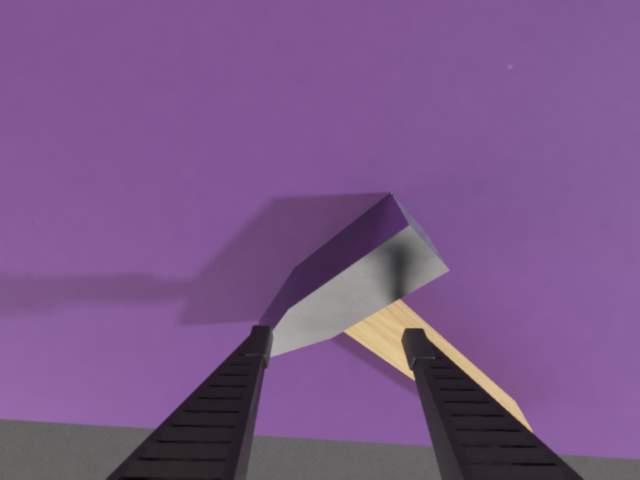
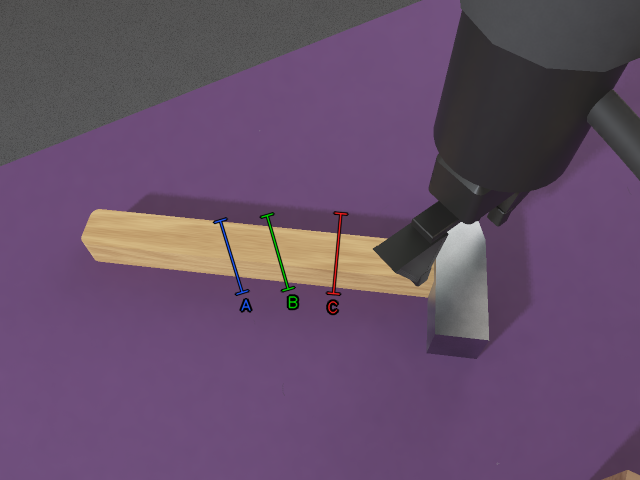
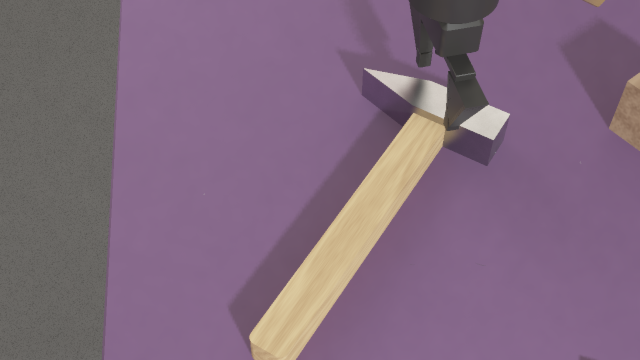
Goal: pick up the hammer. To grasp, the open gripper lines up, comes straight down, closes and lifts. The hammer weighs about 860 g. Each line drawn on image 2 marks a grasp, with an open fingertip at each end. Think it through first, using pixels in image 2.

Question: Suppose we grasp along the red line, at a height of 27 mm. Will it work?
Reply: Open fingertips: [333, 293] and [340, 213]
Way in: clear.
Between the pads: nothing. They close 3 mm short of it.
Answer: No.
